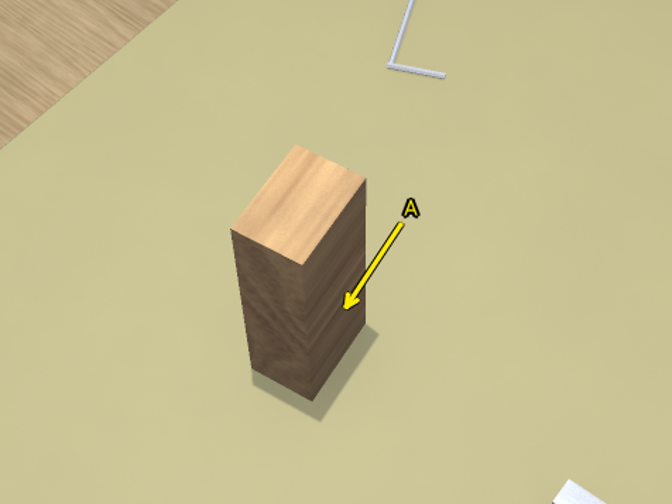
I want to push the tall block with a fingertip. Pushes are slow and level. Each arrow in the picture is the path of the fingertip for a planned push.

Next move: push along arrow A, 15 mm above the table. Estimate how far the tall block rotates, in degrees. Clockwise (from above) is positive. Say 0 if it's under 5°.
8
